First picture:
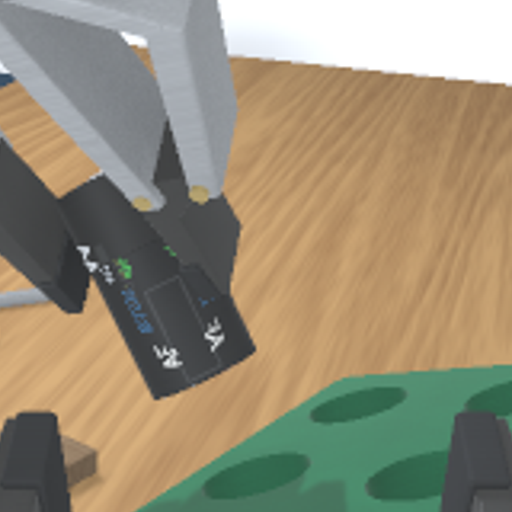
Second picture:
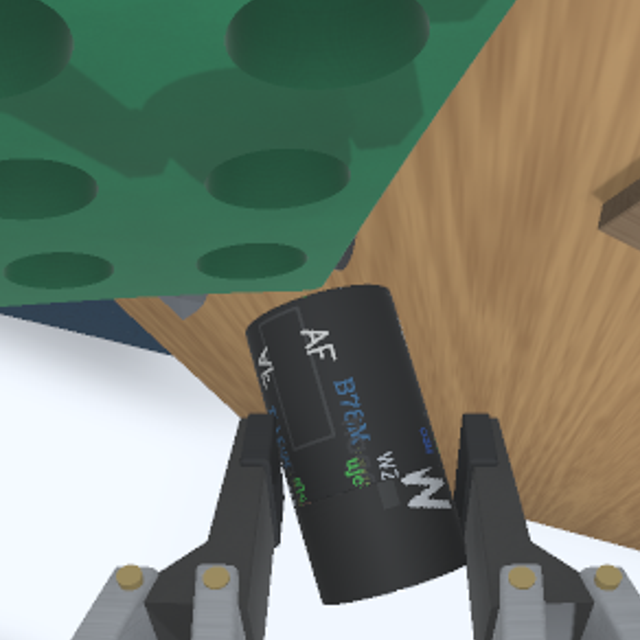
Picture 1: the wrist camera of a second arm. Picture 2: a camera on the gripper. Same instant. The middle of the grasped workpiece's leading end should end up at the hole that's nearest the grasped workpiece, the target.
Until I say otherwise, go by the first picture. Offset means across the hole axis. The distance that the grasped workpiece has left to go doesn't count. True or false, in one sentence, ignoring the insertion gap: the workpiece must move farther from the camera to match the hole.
False, it must not move farther from the camera.

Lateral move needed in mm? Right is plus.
6.0 mm

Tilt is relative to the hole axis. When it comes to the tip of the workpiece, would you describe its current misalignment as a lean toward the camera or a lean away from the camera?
Toward

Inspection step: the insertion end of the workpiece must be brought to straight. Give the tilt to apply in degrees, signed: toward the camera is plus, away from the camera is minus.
-5.9°

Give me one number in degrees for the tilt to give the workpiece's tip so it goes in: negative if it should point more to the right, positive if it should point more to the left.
+9.8°

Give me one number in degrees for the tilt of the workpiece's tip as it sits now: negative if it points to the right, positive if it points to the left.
-9.8°
